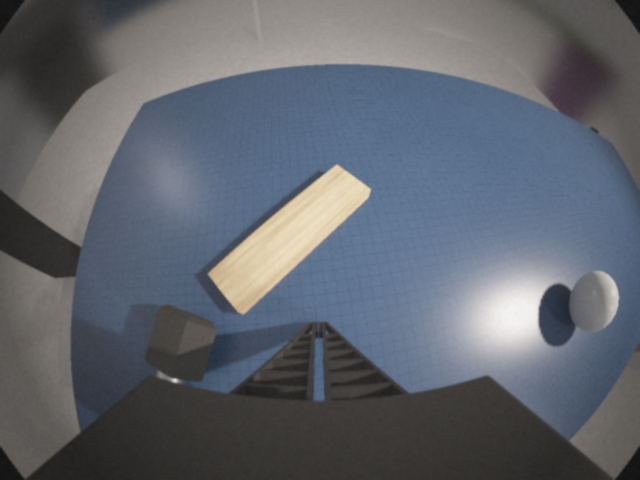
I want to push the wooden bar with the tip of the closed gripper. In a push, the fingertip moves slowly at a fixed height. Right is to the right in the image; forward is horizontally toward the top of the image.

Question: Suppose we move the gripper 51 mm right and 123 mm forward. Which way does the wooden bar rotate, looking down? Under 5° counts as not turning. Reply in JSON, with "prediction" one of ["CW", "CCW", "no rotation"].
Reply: {"prediction": "no rotation"}

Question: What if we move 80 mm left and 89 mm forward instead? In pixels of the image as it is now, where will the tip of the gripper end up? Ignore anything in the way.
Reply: (225, 212)

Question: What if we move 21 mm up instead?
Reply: (318, 322)

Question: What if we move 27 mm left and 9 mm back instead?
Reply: (278, 337)
